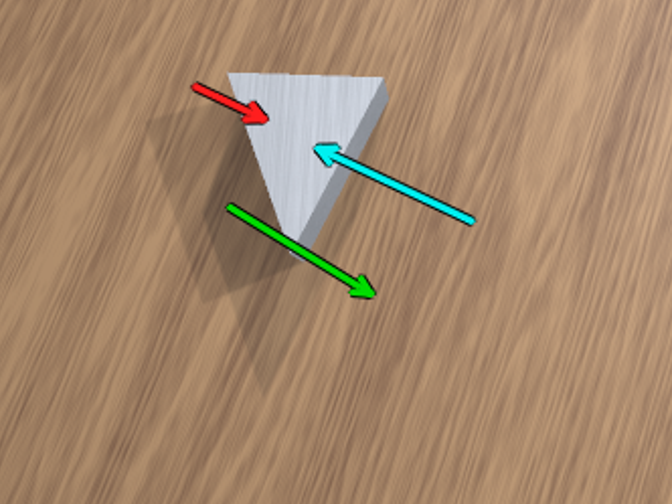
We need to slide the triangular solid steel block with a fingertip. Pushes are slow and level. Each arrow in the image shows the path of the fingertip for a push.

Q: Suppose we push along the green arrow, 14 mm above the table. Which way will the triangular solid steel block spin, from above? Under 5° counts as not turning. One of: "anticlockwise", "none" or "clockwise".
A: anticlockwise
